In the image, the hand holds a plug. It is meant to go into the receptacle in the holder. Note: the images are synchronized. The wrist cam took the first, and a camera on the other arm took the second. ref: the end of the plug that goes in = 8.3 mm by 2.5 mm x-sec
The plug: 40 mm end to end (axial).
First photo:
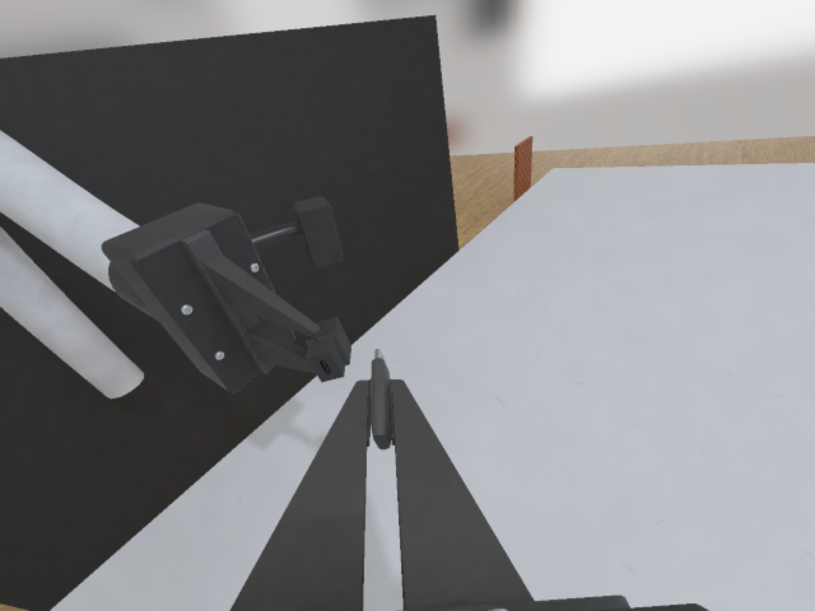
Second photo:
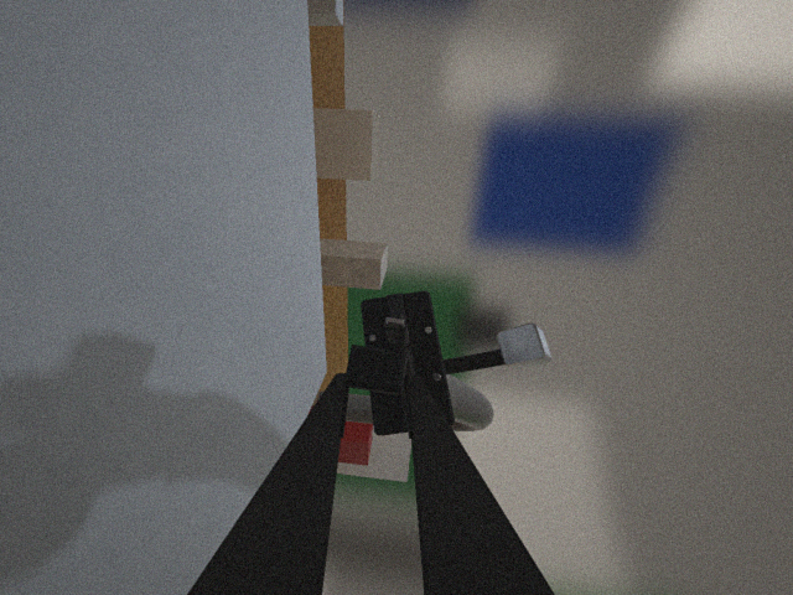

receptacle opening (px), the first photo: (325, 367)
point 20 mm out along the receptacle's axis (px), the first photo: (318, 404)
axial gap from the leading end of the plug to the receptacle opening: 3 mm
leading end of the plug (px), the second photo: (394, 320)
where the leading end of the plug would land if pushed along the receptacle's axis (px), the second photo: (394, 318)
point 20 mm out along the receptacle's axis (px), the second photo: (386, 381)
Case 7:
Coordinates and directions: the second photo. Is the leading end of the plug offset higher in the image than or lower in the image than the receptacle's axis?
higher
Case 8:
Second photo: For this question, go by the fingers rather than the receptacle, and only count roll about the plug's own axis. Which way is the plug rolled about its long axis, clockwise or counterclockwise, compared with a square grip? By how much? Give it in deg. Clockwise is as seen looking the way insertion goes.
19° counterclockwise
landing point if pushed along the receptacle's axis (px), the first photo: (380, 351)
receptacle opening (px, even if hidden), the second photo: (381, 376)
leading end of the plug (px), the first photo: (380, 355)
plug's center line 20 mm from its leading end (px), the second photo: (397, 332)
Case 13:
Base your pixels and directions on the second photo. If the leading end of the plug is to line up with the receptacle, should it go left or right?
left
